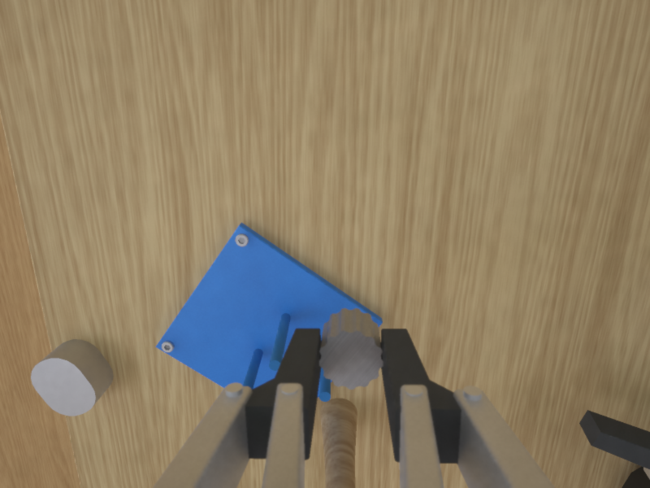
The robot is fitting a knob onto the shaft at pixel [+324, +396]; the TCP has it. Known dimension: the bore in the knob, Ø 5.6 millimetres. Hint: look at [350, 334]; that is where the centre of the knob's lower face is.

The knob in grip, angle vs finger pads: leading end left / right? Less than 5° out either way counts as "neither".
neither
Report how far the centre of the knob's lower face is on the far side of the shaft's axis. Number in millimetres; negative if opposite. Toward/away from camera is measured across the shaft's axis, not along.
-36.7
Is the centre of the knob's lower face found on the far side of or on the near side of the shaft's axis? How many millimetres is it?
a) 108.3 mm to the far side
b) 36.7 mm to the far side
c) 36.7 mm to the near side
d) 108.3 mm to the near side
c
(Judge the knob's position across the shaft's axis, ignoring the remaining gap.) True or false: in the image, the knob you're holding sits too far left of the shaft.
False
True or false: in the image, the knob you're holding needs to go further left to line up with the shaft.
True
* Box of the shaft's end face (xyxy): [319, 391, 330, 401]
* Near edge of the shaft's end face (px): [324, 391]
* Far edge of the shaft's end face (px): [325, 401]
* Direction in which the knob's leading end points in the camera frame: [0.06, -0.23, 0.97]
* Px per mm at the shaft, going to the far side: 1.9
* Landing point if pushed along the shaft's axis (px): [349, 322]
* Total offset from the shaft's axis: 38.4 mm
